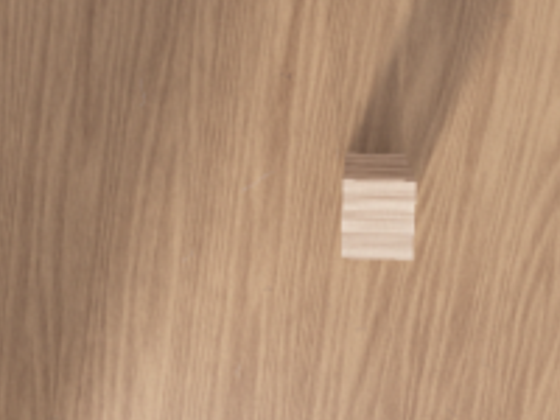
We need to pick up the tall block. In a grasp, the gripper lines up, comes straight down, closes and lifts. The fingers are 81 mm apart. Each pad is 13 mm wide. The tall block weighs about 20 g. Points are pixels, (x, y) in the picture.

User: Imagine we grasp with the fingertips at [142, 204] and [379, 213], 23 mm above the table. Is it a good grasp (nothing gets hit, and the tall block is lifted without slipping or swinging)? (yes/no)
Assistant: no
